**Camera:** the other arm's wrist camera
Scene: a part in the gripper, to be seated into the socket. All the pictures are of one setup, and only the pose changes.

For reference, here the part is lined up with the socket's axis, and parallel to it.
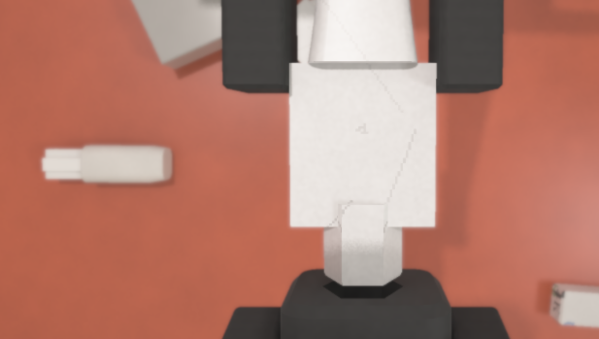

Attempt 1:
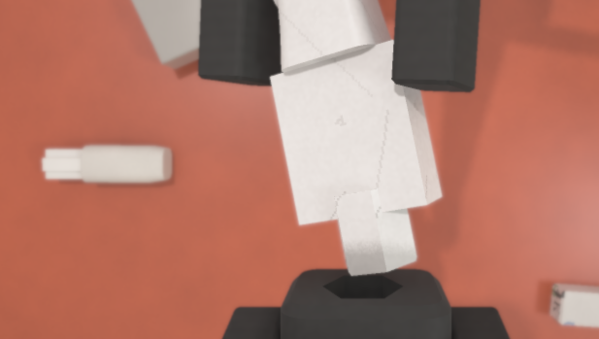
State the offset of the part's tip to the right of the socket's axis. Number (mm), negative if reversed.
2

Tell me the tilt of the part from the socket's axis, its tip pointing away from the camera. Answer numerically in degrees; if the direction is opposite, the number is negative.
-5

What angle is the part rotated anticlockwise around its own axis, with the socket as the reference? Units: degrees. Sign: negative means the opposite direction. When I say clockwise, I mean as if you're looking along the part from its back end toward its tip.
-23

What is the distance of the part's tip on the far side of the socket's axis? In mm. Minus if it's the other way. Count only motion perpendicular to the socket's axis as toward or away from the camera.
0
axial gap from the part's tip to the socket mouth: 3 mm

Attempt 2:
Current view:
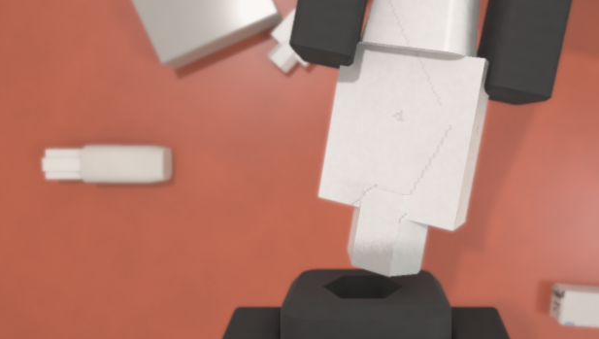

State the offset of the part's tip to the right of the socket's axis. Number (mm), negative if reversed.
3

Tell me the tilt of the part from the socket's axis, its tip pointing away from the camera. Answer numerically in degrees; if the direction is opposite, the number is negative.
1

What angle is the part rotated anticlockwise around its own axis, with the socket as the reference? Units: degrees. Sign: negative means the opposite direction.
-22

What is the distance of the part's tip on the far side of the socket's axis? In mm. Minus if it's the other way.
-1
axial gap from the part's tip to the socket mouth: 3 mm

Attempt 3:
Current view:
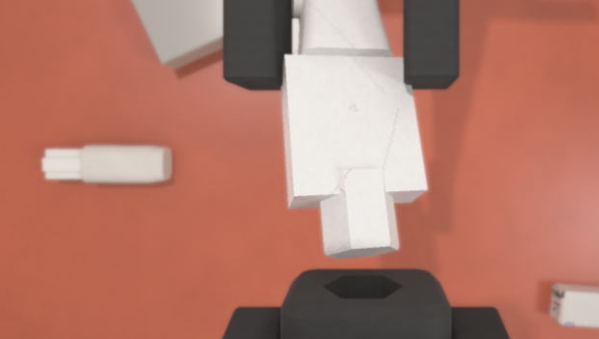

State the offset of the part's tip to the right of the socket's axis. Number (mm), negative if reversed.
0

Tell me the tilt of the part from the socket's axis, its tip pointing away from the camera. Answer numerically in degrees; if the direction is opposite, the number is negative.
-22

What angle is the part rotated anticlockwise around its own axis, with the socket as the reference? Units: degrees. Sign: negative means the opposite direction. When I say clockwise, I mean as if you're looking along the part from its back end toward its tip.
15

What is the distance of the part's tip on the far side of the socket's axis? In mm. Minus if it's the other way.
0
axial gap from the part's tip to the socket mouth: 5 mm

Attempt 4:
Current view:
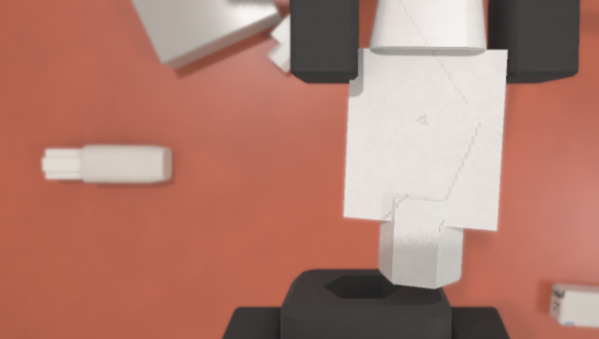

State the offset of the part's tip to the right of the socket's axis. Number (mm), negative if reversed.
7

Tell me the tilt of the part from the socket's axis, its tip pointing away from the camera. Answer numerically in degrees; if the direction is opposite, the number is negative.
0

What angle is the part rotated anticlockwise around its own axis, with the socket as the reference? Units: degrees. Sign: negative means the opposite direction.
-14

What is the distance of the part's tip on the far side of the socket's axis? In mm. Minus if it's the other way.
-4
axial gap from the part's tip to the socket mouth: 3 mm

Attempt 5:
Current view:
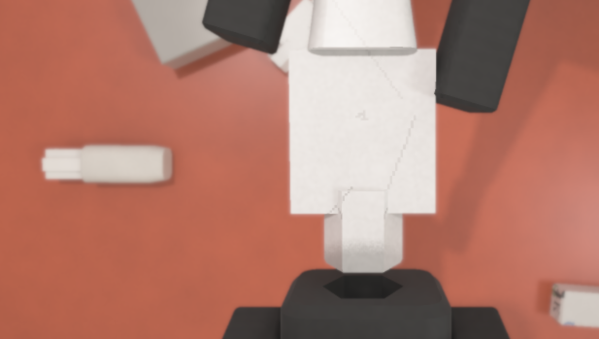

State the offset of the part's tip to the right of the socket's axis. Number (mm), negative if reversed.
0

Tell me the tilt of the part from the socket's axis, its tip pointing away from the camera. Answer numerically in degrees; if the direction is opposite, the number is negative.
0

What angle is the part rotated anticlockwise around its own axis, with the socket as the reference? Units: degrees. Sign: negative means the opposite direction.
0

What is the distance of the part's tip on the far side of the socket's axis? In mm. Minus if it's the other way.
0
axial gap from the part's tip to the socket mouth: 3 mm

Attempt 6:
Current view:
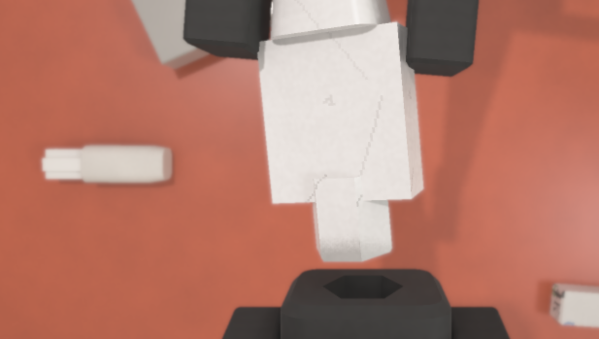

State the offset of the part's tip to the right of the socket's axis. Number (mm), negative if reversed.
-1

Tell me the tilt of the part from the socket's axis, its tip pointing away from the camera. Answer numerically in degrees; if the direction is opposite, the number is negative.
1

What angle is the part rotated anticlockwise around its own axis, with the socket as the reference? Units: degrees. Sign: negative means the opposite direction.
-18

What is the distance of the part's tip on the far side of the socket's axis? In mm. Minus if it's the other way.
-2
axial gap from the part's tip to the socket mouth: 5 mm
